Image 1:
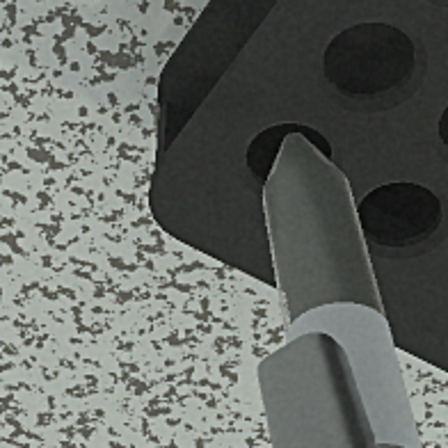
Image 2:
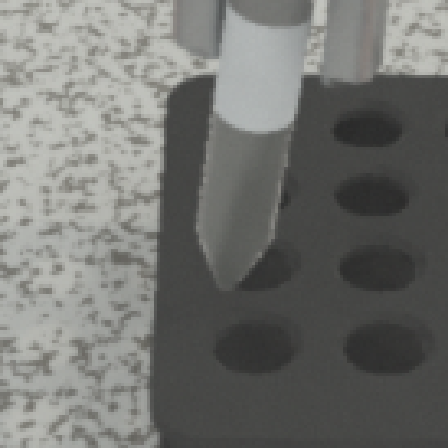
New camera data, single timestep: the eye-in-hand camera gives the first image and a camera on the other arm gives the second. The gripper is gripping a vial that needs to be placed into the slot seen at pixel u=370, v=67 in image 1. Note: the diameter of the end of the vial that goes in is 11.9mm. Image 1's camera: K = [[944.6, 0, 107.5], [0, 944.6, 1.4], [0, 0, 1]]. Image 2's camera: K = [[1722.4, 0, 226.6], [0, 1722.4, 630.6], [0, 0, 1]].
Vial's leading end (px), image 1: (294, 140)
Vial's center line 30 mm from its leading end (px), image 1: (331, 310)
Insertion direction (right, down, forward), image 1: [0.09, -0.47, 0.88]
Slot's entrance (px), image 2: (253, 260)
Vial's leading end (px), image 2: (226, 284)
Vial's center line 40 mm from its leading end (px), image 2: (260, 68)
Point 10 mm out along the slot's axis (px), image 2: (254, 210)
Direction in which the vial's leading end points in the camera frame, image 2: [-0.12, 0.61, 0.78]
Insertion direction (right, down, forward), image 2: [0.00, 0.66, 0.75]
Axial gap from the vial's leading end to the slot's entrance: 5.5 mm
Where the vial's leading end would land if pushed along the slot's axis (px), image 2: (225, 312)
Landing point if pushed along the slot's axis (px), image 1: (291, 118)
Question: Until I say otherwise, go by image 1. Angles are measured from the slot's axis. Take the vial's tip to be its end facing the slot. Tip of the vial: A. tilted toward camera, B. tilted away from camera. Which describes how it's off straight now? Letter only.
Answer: A
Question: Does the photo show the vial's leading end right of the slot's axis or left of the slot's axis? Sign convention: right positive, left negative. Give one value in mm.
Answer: -12.8
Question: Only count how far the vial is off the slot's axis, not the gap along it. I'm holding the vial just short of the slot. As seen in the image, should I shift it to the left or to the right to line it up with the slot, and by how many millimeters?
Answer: To the right, 12.8 mm
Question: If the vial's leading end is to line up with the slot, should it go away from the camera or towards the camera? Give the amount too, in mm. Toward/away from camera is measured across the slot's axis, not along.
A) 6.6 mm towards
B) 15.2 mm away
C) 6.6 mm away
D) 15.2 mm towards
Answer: A
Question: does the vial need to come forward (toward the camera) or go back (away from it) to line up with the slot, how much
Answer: forward, 6.6 mm
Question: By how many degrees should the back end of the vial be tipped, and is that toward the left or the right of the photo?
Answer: 3°, toward the left.
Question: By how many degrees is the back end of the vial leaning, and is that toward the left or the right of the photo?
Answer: 3°, toward the right.
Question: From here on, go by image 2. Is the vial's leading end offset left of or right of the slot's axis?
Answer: Left
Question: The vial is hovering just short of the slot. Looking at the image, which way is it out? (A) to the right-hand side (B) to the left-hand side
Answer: B
